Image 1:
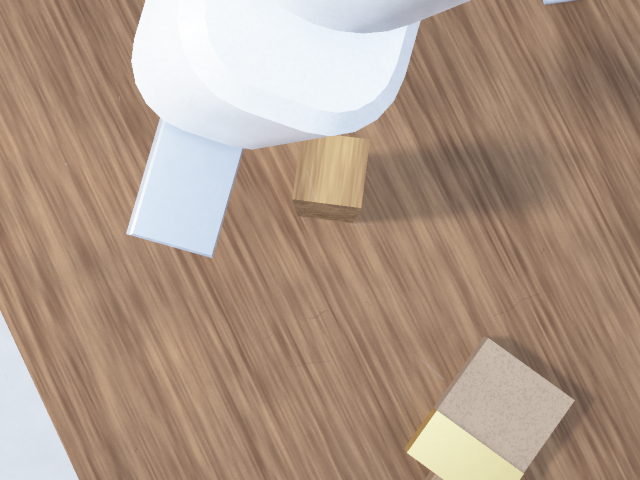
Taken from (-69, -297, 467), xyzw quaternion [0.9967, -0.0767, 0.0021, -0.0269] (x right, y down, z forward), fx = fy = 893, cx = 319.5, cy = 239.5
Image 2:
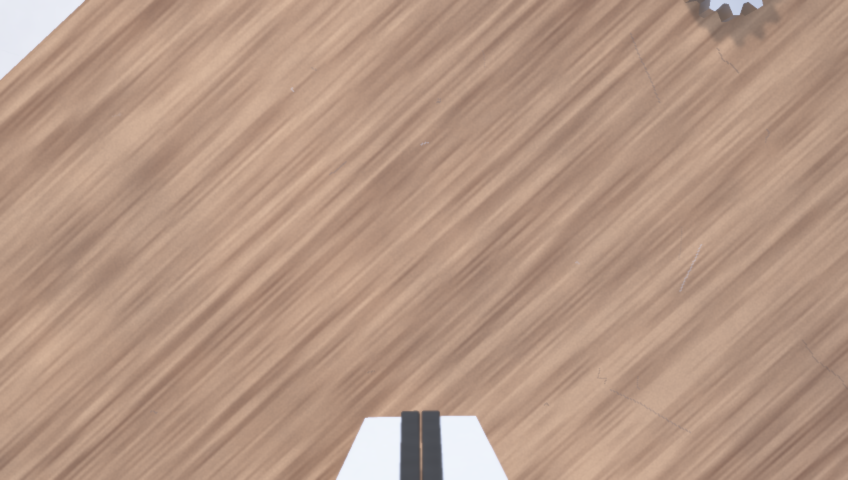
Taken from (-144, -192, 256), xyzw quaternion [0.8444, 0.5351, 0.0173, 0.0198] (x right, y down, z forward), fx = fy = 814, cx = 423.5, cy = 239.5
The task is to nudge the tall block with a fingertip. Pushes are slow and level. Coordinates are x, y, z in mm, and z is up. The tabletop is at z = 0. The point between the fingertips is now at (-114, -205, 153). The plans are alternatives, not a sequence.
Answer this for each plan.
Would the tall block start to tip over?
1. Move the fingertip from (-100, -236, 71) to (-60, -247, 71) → Yes.
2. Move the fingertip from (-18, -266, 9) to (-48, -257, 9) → No.
